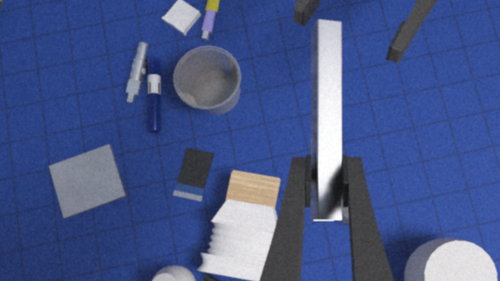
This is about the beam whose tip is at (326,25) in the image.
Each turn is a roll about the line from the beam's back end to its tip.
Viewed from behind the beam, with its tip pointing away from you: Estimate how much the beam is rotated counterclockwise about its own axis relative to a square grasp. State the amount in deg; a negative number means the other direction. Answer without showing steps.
-16.4
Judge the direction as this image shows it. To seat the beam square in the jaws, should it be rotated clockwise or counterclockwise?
counterclockwise
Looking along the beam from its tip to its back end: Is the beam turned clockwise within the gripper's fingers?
no
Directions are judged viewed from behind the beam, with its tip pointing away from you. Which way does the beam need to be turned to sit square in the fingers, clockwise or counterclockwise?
counterclockwise
